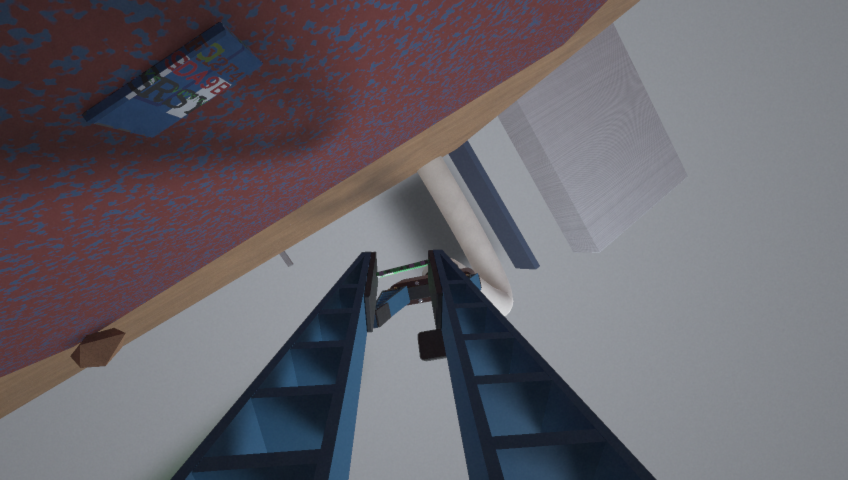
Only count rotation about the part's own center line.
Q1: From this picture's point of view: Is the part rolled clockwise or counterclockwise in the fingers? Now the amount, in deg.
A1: Counterclockwise, 12 degrees
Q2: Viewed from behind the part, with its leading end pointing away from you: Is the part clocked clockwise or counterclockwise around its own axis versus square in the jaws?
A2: Counterclockwise
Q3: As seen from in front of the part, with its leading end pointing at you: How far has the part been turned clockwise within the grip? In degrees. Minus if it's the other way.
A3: 12
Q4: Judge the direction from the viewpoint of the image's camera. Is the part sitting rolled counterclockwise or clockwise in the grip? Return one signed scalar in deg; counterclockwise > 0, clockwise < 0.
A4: 12
